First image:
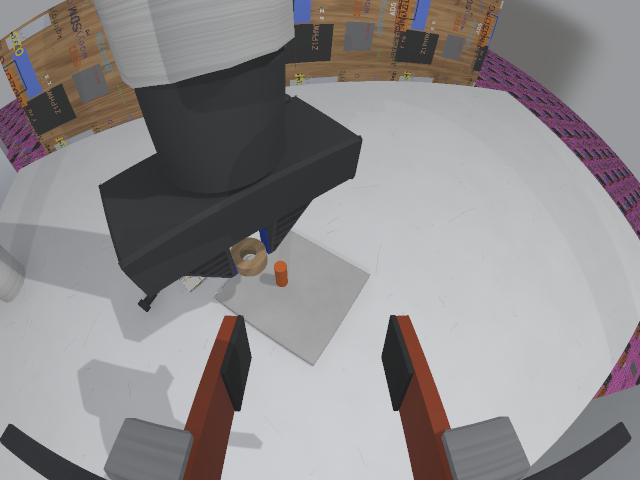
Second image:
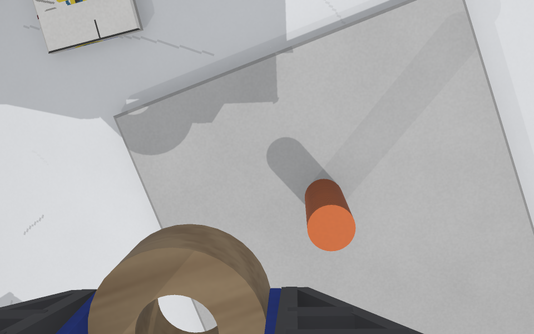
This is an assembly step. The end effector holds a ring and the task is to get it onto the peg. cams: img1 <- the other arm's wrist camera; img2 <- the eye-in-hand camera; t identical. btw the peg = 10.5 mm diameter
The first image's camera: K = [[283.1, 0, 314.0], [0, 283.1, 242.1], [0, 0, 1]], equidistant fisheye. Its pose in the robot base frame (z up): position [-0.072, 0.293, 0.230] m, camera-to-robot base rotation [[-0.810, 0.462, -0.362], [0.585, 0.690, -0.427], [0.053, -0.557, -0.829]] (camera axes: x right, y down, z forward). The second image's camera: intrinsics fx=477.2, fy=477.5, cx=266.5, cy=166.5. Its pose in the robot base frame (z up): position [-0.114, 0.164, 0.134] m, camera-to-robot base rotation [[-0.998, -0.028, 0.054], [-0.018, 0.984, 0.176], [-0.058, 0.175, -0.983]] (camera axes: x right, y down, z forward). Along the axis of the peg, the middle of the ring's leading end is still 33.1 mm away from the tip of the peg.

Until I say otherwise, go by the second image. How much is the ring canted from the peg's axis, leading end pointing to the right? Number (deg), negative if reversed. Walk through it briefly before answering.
Leading end at (193, 298)
10 mm back along its center line: (177, 332)
If it were straight, that would be at (177, 332)
The difference has a component of 0.0 px to the right
At about 7.5 px/mm, that's 0.0 / 7.5 = 0.0 mm
Its back end leans asin(0.0 / 10) = 0° that way
=> 0
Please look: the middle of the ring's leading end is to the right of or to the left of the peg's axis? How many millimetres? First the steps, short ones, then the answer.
Leading end at (193, 298), peg at (331, 228)
Gap along the axis ≈ 33.1 mm
Pushed straight on, it lands at (224, 232)
Its miss has a component of 105.2 px to the left
Scale that way ≈ 4.56 px/mm
Offset = 105.2 / 4.56 = 23.1 mm
=> Left, 23.1 mm
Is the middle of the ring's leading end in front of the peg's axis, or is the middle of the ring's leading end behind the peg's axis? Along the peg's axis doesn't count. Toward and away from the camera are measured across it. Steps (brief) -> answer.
The second image: leading end at (193, 298), peg at (331, 228)
The first image: leading end at (250, 261), peg at (280, 266)
Let g be the gap along the axis, d the offset away from the second image's camera, and s the offset to the right in the second image
s ≈ -23.1 mm
In the second image it looks 5.7 mm out along the axis: 0.31 g + 0.89 d + 0.34 s = 5.7
In the first image it looks 5.5 mm out along the axis: 0.49 g - 0.81 d + 0.32 s = 5.5
Solving: g = 32.7 mm, d = 3.8 mm
=> Behind
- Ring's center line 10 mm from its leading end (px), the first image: (248, 253)
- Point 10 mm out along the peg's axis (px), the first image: (279, 259)
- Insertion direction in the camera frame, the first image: [-0.05, 0.56, 0.83]
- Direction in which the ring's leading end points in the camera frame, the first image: [-0.05, 0.56, 0.83]
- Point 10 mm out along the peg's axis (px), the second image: (335, 243)
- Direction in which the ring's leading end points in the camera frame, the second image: [0.06, -0.17, 0.98]
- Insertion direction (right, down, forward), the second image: [0.06, -0.17, 0.98]
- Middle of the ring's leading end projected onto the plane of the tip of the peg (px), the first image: (256, 282)
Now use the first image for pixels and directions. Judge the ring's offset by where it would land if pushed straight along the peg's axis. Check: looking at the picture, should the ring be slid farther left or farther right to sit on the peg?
Farther right
